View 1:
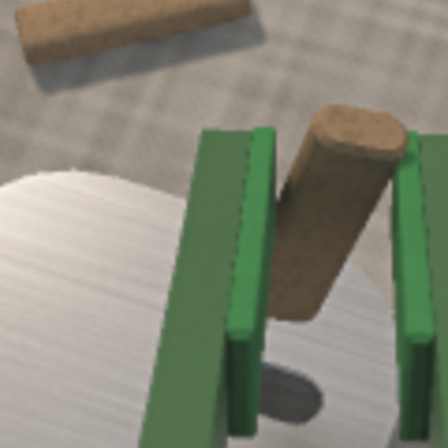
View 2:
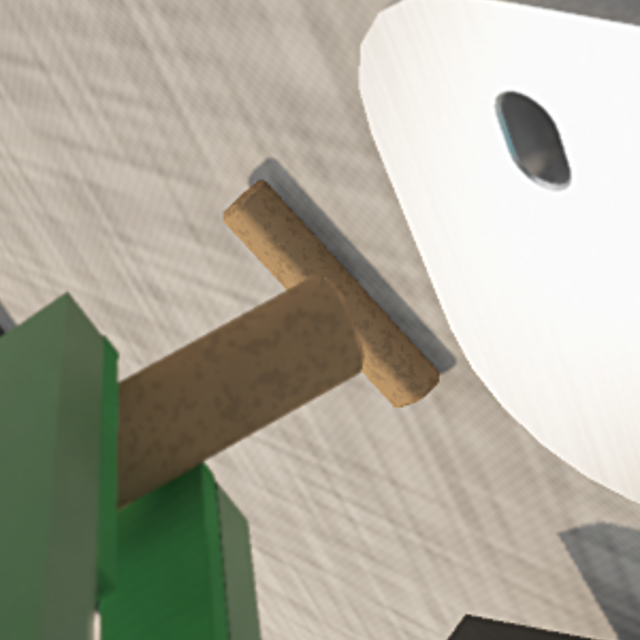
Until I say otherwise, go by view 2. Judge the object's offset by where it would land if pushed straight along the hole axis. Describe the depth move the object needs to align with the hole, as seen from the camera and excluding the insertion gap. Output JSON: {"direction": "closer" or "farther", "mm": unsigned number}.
{"direction": "closer", "mm": 1.7}
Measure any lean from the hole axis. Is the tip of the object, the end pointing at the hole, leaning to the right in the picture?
Yes
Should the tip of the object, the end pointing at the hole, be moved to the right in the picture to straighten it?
No
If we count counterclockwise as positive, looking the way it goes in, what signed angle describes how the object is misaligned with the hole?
18.3°
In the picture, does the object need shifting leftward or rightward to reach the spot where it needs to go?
It needs shifting rightward.
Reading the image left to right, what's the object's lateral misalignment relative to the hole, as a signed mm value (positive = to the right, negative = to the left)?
-1.0 mm
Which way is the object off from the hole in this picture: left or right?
left
